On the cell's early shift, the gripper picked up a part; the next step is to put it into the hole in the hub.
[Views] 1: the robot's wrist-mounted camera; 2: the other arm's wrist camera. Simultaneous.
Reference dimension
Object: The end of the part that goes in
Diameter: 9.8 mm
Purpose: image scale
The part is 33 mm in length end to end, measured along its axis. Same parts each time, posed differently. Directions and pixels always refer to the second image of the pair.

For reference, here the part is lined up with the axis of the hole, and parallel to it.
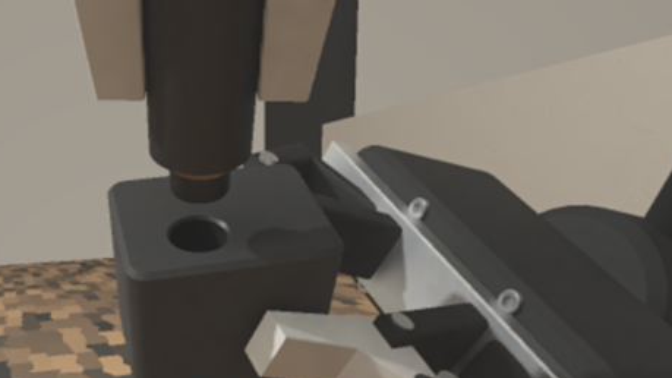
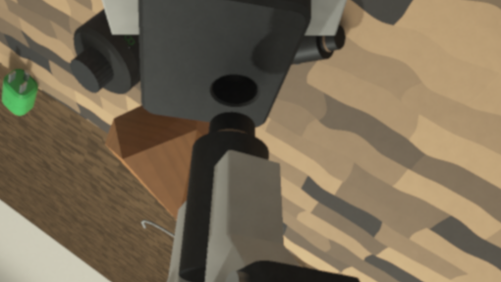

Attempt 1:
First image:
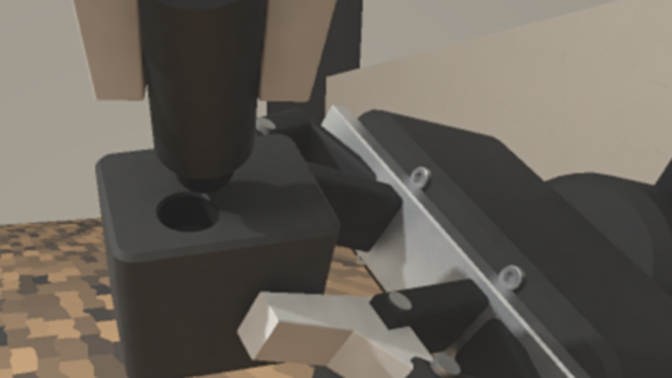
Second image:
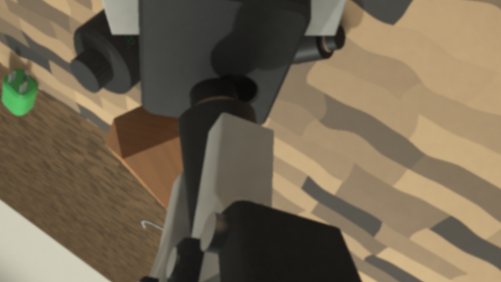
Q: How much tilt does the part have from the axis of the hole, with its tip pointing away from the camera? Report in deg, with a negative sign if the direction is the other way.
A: -6
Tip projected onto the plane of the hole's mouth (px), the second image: (213, 76)
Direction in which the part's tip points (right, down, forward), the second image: [-0.13, -0.96, 0.24]

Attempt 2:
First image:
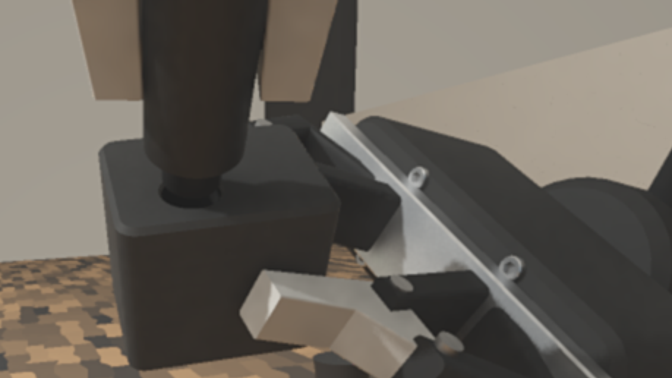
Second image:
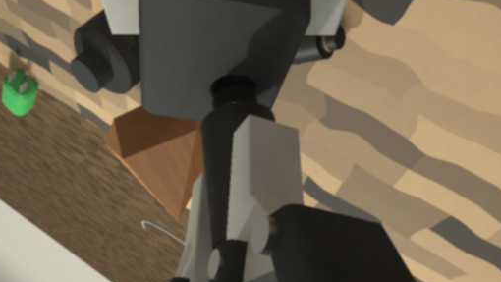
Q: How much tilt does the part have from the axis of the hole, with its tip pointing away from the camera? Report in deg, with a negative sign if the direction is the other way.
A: 0
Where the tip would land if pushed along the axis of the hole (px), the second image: (234, 91)
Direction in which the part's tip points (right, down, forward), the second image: [-0.09, -0.93, 0.35]

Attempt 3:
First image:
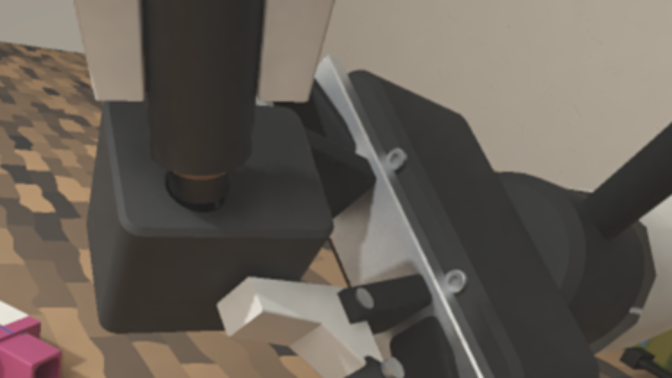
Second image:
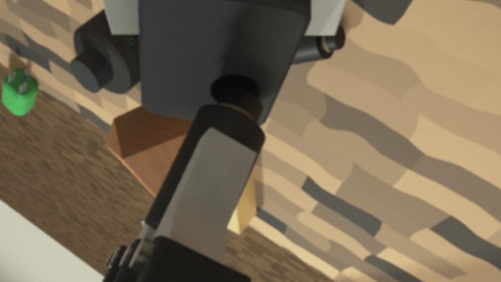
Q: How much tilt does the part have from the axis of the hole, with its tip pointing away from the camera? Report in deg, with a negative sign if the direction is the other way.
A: -7
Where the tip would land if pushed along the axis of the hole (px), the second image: (243, 94)
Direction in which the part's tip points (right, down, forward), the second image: [0.40, -0.89, 0.20]

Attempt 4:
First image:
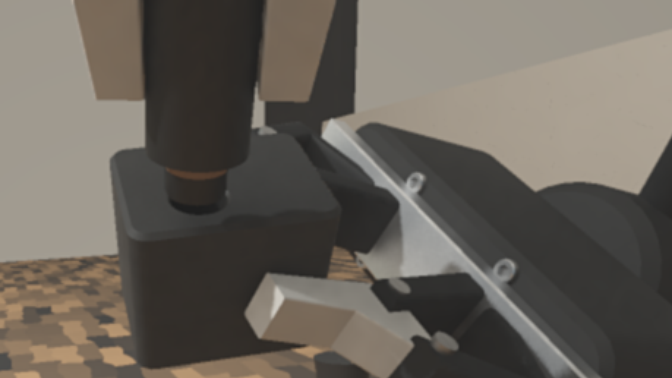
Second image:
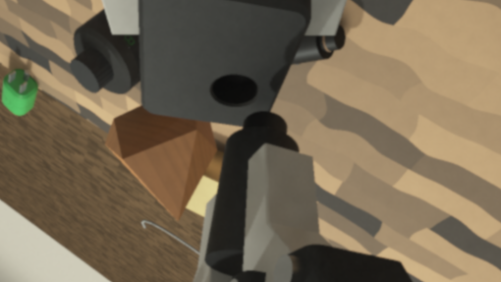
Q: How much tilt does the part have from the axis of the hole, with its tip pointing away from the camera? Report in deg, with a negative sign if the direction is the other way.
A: 4
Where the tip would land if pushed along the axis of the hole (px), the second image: (266, 103)
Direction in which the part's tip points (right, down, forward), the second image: [0.16, -0.90, 0.40]

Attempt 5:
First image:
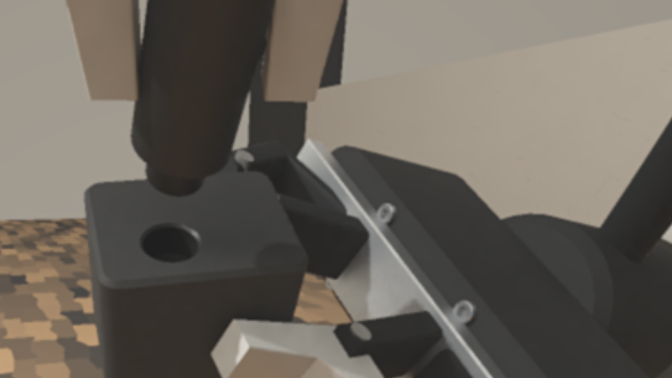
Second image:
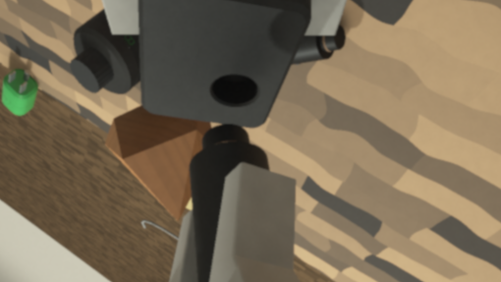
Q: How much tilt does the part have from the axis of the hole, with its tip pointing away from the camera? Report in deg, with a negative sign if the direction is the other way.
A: 4
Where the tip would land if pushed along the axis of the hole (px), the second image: (229, 89)
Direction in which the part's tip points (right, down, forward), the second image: [-0.09, -0.90, 0.42]
